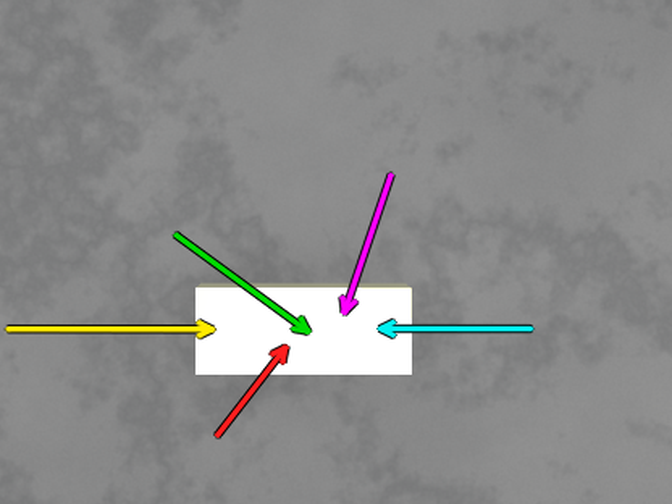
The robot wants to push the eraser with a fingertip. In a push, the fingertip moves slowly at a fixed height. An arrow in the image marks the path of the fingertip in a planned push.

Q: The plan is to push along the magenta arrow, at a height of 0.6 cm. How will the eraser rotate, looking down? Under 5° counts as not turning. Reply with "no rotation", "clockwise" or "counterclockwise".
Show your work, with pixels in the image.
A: The push goes from (390, 175) to (344, 312).
In the image, it goes mostly down.
The center of mass is at (303, 327).
The push's line passes right of the center of mass.
Pushing down, right of the center of mass, turns it clockwise.
Answer: clockwise
